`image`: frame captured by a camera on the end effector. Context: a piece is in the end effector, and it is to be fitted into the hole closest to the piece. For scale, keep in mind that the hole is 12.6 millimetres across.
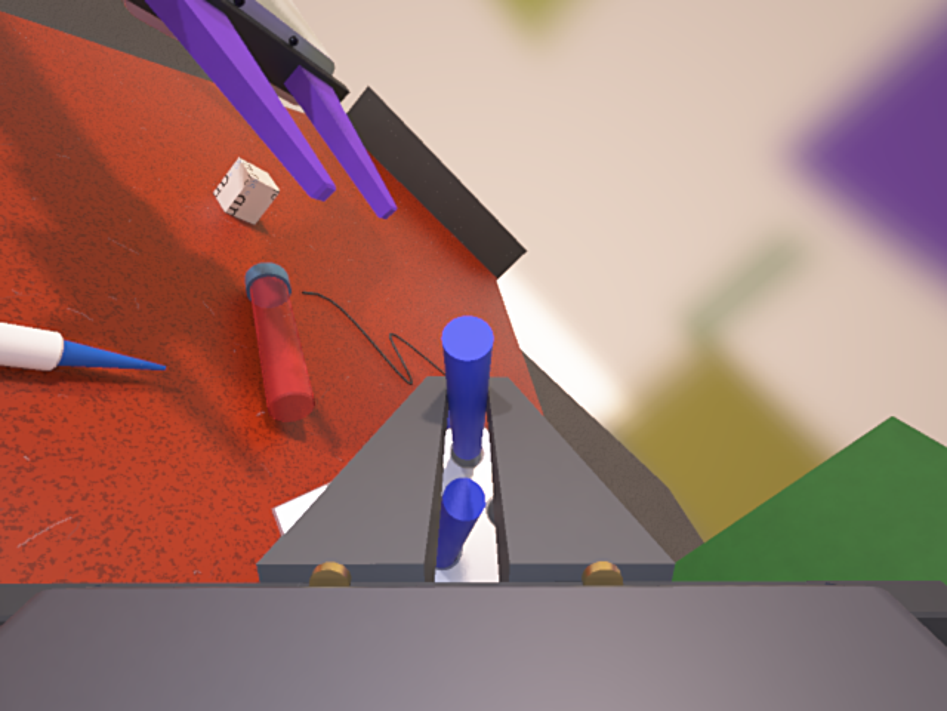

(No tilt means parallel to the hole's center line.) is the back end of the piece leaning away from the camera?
no

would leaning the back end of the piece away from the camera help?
yes

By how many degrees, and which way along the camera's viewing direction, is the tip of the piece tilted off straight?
13.4° away from the camera

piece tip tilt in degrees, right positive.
6.1

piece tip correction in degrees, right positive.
-6.1

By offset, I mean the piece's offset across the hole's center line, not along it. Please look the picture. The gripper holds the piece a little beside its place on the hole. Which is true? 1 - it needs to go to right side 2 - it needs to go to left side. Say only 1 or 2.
1

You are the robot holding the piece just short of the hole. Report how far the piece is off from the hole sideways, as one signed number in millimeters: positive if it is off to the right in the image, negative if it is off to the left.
-1 mm
